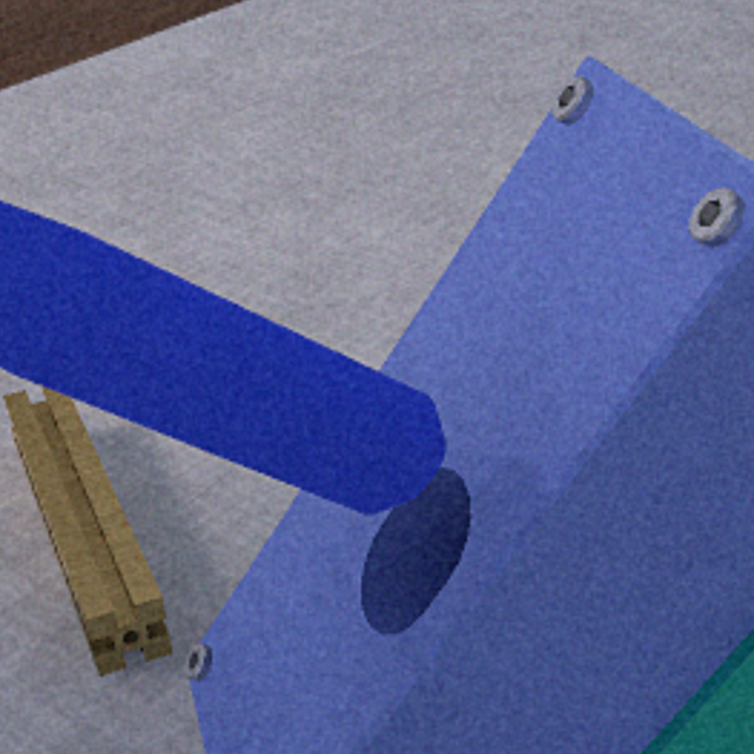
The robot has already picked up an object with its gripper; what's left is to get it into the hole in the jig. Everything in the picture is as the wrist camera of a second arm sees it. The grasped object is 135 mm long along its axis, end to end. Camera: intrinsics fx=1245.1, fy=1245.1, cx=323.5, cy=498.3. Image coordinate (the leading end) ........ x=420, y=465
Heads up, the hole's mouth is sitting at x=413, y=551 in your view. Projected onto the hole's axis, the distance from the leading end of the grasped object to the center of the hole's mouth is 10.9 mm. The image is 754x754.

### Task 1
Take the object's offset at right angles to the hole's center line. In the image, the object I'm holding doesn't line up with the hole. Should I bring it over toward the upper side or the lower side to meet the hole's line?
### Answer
lower

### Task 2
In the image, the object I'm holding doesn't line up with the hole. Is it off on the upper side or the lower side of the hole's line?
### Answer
upper
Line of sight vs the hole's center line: 57 degrees
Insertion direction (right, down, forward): [0.83, 0.30, 0.47]
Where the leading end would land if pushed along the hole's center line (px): x=491, y=494
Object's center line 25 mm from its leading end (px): x=239, y=387

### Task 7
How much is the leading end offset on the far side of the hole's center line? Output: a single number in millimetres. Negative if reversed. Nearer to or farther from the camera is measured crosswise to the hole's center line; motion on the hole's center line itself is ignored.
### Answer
-11.6

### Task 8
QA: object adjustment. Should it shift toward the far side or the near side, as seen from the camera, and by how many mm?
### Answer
Far side, 11.6 mm
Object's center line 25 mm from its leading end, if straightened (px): x=235, y=391

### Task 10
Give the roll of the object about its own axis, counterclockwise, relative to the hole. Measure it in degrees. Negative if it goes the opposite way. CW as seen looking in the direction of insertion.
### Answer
-3

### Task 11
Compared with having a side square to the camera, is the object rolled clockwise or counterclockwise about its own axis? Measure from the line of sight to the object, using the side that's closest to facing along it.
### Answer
Clockwise
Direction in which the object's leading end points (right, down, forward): [0.81, 0.32, 0.50]
